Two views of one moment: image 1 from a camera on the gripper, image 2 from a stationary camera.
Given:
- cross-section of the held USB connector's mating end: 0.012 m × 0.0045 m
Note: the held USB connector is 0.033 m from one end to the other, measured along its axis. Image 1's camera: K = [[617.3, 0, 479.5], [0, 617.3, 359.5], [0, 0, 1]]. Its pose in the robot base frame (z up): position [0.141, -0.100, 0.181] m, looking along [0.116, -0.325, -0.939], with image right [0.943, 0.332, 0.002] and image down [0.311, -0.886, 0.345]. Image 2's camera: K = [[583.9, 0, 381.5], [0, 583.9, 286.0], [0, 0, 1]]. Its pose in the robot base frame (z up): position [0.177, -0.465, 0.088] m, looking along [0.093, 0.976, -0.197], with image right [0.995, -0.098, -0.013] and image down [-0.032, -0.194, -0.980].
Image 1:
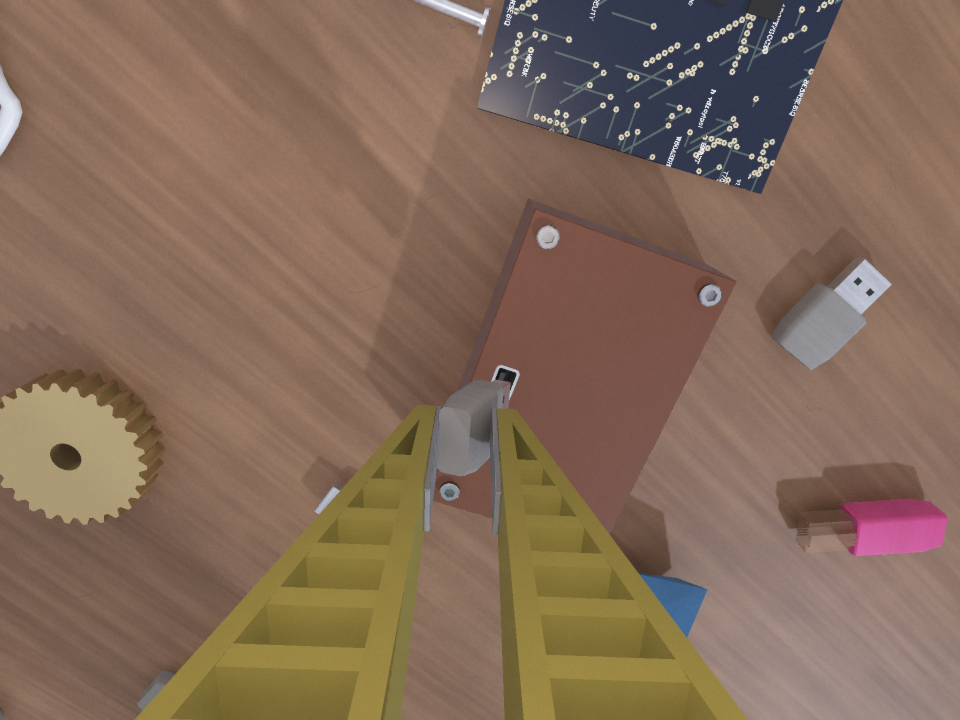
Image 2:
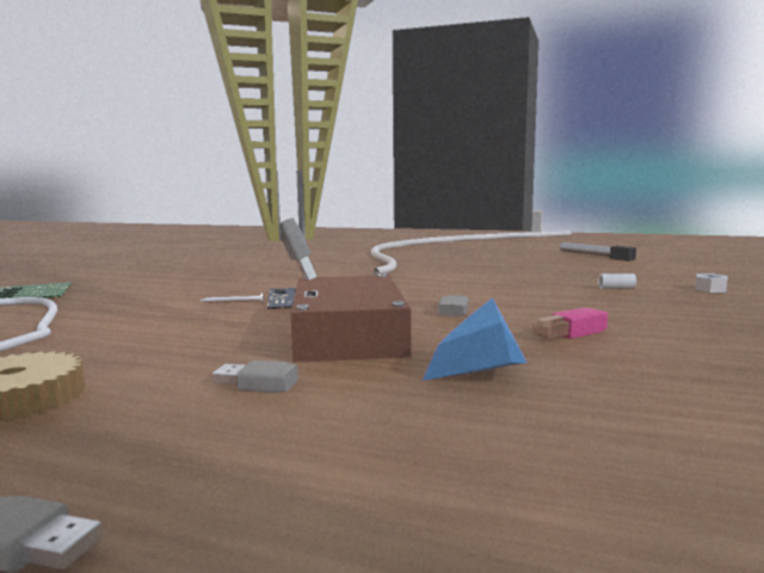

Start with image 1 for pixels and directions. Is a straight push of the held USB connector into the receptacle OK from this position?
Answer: No. Tilt the held USB connector's rear end 19.4 degrees right and 10.0 degrees away from the camera, pivoting on its leading end. Roll it 16.6 degrees clockwise, as seen from its rear end. Then push it straight in.
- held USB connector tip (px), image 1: [500, 402]
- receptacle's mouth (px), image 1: [500, 390]
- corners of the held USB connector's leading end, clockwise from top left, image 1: [494, 379], [510, 381], [507, 425], [491, 422]
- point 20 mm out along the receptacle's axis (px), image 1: [503, 422]
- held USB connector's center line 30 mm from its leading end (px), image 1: [457, 438]
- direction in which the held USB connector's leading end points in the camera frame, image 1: [0.34, -0.20, 0.92]
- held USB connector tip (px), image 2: [310, 278]
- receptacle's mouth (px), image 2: [311, 293]
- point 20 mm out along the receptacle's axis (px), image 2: [309, 256]
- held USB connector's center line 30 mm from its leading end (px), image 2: [286, 225]
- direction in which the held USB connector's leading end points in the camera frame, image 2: [0.38, 0.90, 0.21]
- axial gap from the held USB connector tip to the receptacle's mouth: 8.5 mm
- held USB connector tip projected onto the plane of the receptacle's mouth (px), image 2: [310, 293]
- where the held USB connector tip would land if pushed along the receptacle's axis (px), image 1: [499, 390]
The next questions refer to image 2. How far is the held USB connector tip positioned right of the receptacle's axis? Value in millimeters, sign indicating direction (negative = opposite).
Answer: -0.2
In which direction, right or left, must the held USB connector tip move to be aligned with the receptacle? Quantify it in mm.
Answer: right, 0.2 mm
